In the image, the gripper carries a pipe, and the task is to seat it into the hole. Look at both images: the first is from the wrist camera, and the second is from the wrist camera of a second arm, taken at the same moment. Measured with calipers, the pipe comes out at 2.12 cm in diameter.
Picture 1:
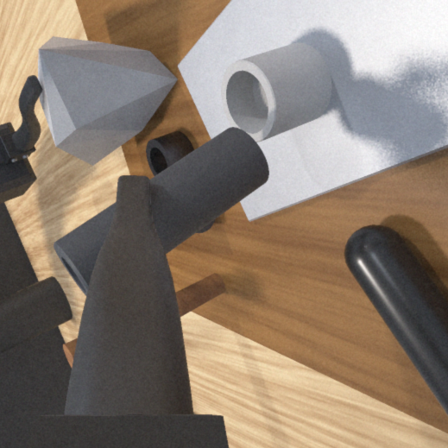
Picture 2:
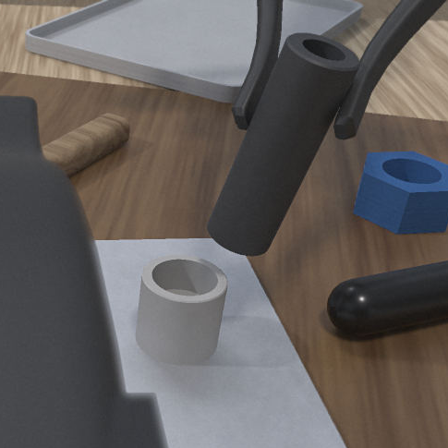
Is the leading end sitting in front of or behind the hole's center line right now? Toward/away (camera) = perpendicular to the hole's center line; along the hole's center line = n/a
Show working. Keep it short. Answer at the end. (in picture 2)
Picture 2: leading end at (238, 234), hole at (184, 277)
Picture 1: leading end at (245, 156), hole at (246, 102)
Let g be the gap along the axis, d the offset away from picture 2's camera, and s the offset to the right in picture 2
s ≈ 14.7 mm
In picture 2 it looks 15.9 mm out along the axis: 0.84 g + 0.55 d - 0.02 s = 15.9
In picture 1 it looks 5.1 mm out along the axis: 0.79 g - 0.61 d + 0.07 s = 5.1
Solving: g = 12.8 mm, d = 9.9 mm
Final answer: Behind
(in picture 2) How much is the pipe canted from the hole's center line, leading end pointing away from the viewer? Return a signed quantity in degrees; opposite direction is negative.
4
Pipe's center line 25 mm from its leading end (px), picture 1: (184, 198)
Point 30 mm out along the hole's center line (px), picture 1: (173, 128)
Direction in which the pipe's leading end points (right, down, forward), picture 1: [0.79, -0.55, 0.28]
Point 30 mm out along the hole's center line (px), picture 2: (196, 195)
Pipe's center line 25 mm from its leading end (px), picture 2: (267, 171)
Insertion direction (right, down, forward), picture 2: [-0.03, 0.84, 0.55]
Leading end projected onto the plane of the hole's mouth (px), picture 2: (232, 267)
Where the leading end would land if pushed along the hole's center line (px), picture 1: (275, 144)
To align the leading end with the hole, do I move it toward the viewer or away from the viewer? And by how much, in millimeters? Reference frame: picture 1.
7.2 mm away
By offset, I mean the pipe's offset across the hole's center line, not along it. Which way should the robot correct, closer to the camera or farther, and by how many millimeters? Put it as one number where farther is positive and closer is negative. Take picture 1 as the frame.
+7.2 mm
